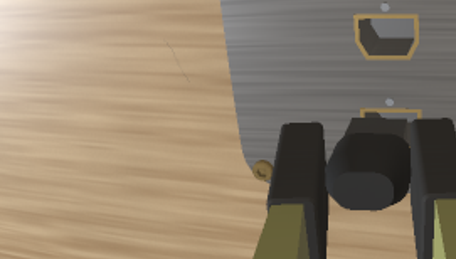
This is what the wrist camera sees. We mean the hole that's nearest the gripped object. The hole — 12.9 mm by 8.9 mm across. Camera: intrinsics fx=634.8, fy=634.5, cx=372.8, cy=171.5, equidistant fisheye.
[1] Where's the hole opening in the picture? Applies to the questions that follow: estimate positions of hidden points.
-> [391, 129]
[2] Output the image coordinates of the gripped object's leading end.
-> [379, 135]
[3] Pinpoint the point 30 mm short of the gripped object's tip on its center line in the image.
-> [364, 185]
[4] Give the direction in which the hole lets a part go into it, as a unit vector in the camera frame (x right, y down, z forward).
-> [0.18, -0.47, 0.86]
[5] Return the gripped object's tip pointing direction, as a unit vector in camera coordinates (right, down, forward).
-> [0.10, -0.36, 0.93]
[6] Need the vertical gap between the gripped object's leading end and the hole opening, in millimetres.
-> 9.8 mm
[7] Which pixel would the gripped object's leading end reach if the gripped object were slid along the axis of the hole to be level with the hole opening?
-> [386, 118]
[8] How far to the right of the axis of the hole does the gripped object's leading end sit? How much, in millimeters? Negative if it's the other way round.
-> -2.0
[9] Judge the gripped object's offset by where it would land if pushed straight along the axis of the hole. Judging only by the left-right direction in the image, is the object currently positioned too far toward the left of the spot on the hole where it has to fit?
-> Yes
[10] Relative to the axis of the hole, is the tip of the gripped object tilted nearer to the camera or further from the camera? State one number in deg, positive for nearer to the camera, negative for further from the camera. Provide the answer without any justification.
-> -8
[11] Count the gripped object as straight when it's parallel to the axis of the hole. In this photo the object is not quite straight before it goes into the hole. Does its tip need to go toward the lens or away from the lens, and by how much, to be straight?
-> Toward the lens, 8°
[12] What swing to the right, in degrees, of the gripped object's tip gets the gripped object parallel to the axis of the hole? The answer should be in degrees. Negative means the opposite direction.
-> 2
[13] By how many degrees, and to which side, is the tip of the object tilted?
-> 2° to the left
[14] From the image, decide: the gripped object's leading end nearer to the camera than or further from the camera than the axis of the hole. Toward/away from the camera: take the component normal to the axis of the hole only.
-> Nearer
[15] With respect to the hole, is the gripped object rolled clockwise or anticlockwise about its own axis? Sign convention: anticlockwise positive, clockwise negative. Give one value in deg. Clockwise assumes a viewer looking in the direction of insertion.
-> -1
